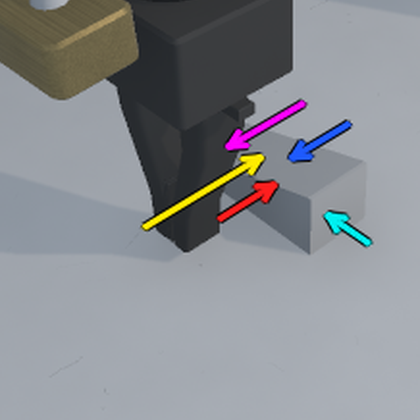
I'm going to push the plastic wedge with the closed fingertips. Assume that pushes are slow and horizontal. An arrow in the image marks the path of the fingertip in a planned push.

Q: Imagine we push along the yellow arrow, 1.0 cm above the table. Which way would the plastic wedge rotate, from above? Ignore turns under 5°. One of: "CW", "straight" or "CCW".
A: CW
